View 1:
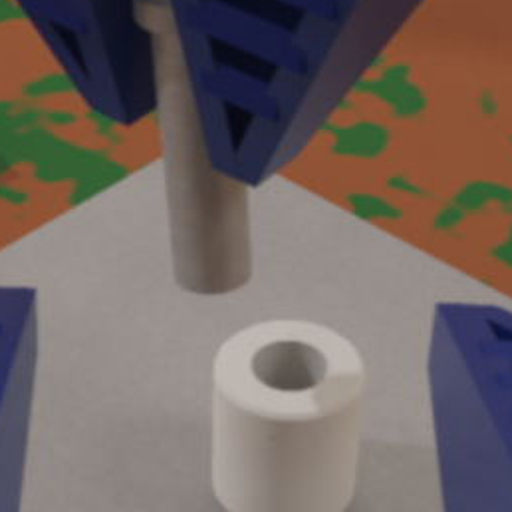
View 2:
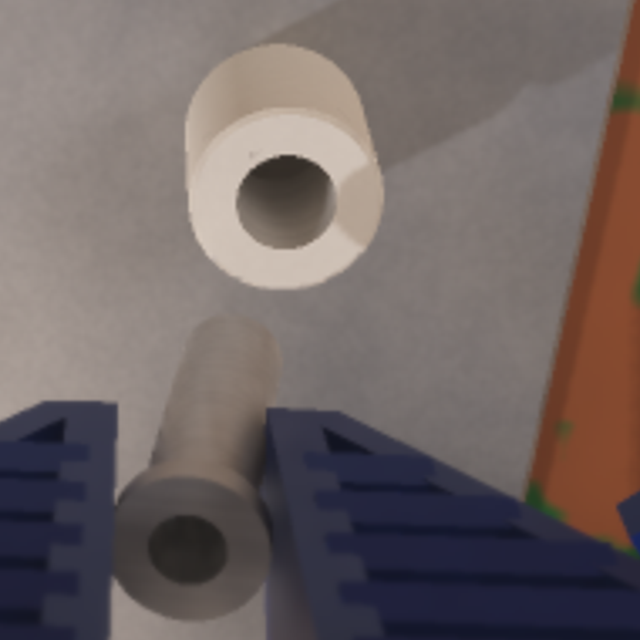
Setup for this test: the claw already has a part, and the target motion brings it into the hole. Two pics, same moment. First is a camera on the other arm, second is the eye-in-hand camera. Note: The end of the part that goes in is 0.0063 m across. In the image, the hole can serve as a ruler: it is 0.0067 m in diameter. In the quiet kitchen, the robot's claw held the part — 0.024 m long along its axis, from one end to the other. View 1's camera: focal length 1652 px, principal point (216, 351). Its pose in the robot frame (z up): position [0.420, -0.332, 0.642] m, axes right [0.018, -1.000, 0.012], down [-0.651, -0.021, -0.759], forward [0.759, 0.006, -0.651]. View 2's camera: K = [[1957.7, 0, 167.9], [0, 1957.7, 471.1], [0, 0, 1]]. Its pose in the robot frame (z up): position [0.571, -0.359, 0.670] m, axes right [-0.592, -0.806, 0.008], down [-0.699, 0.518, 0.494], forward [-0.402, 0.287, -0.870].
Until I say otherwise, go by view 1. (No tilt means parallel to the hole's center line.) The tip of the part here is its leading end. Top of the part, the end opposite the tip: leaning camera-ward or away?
Away
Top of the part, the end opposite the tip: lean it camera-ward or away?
Camera-ward
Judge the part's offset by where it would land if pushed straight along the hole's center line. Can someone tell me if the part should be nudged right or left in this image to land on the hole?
It should be nudged right.
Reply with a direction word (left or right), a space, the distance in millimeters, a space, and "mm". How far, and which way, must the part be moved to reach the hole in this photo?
right 6.6 mm
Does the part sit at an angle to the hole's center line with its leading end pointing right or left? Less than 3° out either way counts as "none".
right
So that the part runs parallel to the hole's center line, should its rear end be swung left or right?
right
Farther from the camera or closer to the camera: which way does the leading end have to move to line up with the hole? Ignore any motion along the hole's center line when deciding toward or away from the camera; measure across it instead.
farther
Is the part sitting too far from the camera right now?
No
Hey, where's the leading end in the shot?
(213, 273)
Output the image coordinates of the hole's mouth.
(289, 365)
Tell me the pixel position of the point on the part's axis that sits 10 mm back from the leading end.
(204, 161)
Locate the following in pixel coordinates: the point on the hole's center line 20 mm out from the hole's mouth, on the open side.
(300, 170)
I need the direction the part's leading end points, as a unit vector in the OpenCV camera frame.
[0.06, 0.83, 0.56]
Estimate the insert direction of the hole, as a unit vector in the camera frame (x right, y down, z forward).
[-0.01, 0.76, 0.65]
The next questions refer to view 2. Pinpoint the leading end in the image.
(231, 361)
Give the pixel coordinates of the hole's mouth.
(286, 203)
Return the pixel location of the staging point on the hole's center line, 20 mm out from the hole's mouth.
(307, 334)
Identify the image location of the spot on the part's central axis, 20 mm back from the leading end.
(196, 512)
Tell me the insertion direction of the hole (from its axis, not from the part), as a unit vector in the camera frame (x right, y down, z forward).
[-0.01, -0.49, 0.87]
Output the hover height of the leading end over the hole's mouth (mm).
11.6 mm
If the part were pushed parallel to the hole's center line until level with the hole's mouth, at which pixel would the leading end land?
(225, 284)
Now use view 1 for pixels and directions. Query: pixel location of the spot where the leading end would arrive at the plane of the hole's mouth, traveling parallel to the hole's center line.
(211, 382)
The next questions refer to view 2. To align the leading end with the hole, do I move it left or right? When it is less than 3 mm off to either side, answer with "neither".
right
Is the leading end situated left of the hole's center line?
yes
